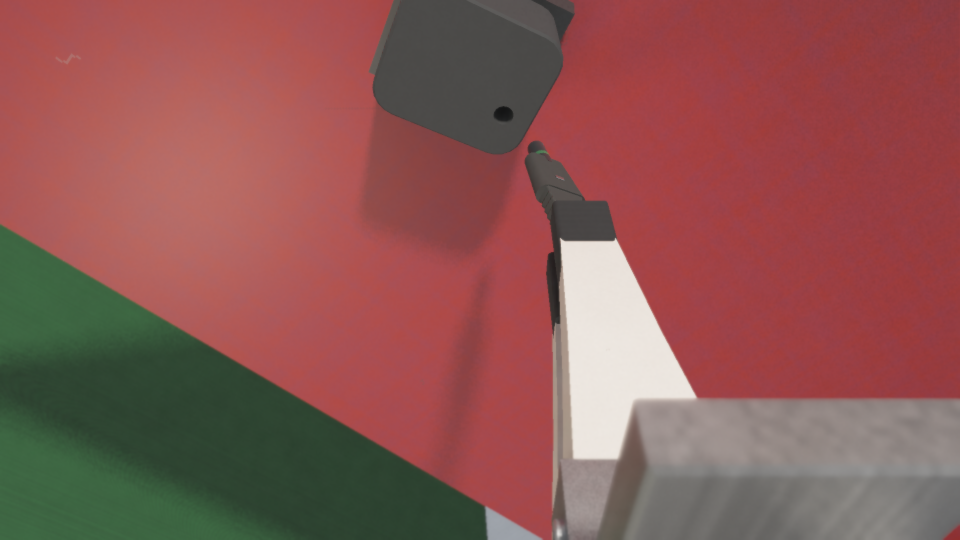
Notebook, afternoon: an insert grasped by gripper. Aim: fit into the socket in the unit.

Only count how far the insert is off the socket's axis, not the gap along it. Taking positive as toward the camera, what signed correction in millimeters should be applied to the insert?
+10.9 mm

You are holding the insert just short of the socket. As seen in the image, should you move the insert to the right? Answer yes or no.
No

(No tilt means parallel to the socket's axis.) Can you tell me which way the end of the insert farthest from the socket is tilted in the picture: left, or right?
Right

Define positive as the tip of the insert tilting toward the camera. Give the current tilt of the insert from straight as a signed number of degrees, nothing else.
-4

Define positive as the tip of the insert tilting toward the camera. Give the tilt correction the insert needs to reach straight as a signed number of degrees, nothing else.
4
